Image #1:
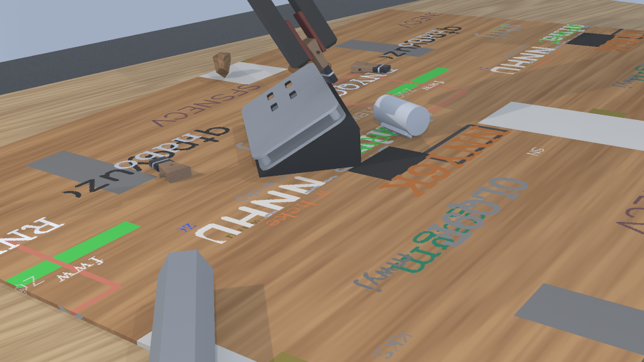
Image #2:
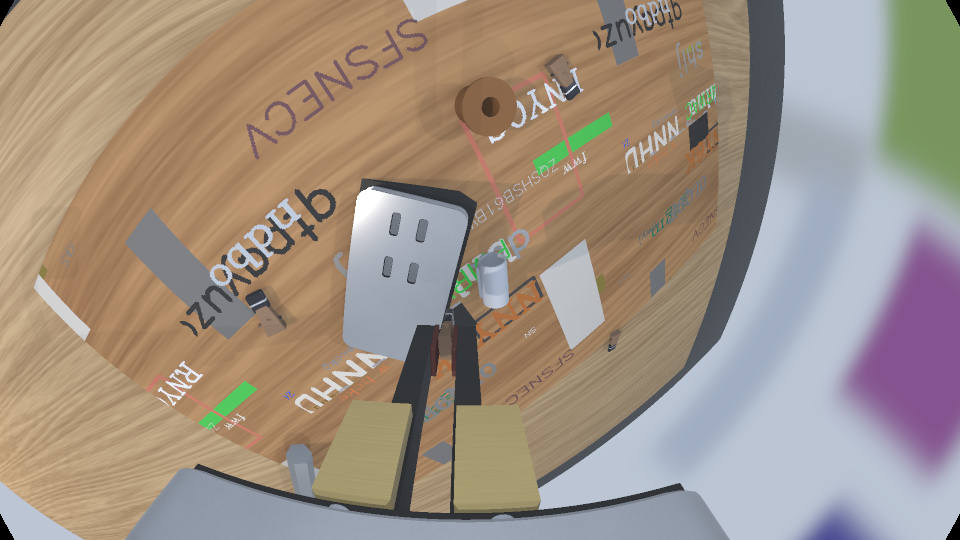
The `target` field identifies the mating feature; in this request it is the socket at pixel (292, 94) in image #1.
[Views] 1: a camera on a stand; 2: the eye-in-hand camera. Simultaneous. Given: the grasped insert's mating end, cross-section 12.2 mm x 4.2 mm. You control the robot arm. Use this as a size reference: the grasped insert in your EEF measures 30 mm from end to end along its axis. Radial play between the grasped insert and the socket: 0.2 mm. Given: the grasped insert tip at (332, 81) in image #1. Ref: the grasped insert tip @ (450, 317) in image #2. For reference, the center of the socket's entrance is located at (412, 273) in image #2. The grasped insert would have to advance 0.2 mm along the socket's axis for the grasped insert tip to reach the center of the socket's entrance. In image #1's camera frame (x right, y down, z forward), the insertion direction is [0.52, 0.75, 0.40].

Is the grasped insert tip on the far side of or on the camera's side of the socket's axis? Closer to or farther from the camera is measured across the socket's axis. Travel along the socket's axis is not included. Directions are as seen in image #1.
camera's side
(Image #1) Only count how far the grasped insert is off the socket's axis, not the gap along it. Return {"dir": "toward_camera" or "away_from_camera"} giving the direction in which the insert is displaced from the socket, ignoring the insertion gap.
{"dir": "toward_camera"}
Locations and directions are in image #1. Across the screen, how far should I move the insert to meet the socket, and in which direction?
26 mm to the left
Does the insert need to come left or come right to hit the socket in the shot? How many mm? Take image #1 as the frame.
Left, 26 mm
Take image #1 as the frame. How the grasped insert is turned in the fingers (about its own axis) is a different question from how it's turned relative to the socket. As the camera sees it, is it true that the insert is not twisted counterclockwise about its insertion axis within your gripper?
No
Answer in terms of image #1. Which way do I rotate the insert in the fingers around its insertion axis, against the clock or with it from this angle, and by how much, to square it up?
With the clock, 4.4°
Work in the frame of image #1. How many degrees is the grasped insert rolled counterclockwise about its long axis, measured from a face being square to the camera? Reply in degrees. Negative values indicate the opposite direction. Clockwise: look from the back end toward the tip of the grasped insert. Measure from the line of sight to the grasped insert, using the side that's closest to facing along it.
17.8
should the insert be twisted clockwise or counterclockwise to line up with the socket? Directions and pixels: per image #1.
clockwise
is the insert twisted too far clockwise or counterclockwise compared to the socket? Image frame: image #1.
counterclockwise
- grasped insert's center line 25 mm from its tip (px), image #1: (311, 48)
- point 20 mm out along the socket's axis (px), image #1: (276, 69)
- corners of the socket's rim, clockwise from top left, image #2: (410, 262), (418, 264), (414, 284), (406, 282)
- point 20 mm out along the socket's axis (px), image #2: (405, 290)
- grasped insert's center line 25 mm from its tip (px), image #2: (446, 342)
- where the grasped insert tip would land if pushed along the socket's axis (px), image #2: (450, 317)
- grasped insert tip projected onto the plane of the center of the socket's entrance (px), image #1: (332, 81)
